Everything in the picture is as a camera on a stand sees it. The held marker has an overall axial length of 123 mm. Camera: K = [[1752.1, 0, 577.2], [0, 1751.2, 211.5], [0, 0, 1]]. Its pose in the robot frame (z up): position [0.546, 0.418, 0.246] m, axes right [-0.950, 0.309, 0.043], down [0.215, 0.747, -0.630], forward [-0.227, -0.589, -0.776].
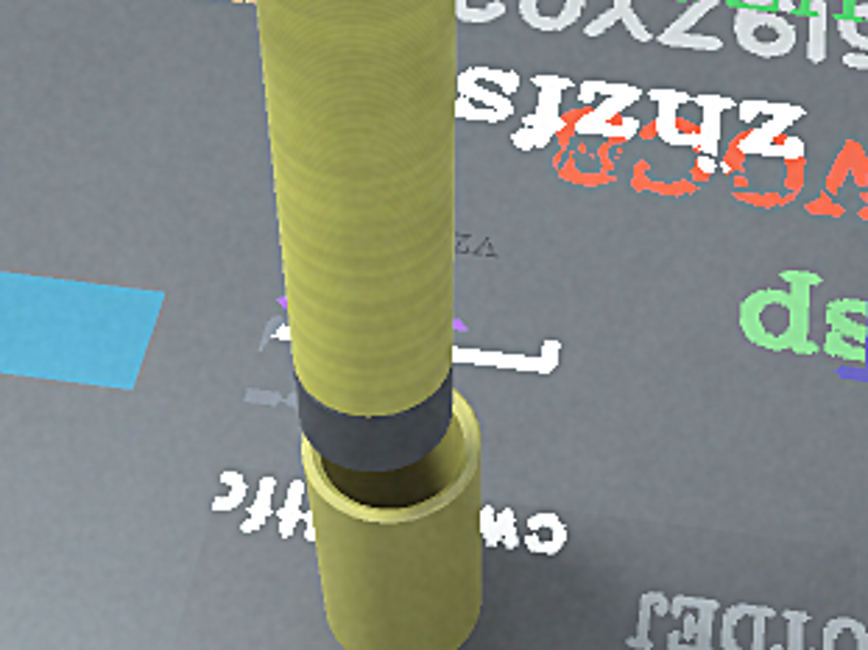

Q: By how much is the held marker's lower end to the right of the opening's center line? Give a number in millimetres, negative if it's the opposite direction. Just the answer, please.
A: -1.7
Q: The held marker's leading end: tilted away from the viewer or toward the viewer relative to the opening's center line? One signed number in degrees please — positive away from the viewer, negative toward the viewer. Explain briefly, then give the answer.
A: If it were straight, the held marker would be seen about 33° from end-on
It's seen about 35° from end-on
Its top leans 35 - 33 = 2° away from the viewer, so its leading end points toward the viewer
Final answer: -2
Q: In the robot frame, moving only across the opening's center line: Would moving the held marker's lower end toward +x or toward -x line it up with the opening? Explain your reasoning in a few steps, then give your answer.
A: Move to the right ≈ 1.7 mm, along [-0.98, 0.18, 0.00]
Move away from the viewer ≈ 6.7 mm, along [-0.18, -0.98, 0.00]
x: 1.7 × -0.98 + 6.7 × -0.18 = -2.9 mm
Final answer: -x
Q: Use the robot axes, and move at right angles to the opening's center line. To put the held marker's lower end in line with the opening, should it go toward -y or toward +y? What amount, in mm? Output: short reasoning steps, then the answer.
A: Move to the right ≈ 1.7 mm, along [-0.98, 0.18, 0.00]
Move away from the viewer ≈ 6.7 mm, along [-0.18, -0.98, 0.00]
y: 1.7 × 0.18 + 6.7 × -0.98 = -6.3 mm
Final answer: 6.3 mm -y
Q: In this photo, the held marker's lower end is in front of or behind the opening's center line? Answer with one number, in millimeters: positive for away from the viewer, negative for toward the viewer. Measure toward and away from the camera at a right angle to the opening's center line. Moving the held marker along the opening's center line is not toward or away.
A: -6.7
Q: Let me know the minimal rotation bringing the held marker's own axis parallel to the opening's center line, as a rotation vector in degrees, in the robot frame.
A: [-2, 2, 0]
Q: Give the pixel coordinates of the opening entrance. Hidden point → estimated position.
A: [391, 441]
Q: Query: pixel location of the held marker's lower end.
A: [376, 412]
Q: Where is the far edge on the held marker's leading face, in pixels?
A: [372, 357]
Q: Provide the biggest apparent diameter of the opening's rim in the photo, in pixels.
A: 146
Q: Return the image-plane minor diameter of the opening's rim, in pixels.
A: 123
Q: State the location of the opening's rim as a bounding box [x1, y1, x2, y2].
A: [319, 381, 463, 505]
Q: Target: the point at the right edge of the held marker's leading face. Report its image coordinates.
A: [444, 406]
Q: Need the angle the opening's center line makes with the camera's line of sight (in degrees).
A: 32
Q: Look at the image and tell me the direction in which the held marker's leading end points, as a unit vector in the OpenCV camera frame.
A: [-0.06, 0.67, 0.74]
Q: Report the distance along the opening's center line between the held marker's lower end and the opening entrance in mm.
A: 18.1 mm
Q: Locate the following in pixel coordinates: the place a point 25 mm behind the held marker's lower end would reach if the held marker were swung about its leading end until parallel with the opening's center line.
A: [365, 290]
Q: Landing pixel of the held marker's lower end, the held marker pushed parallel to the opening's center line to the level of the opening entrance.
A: [382, 487]
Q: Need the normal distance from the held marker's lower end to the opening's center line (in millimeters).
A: 6.9
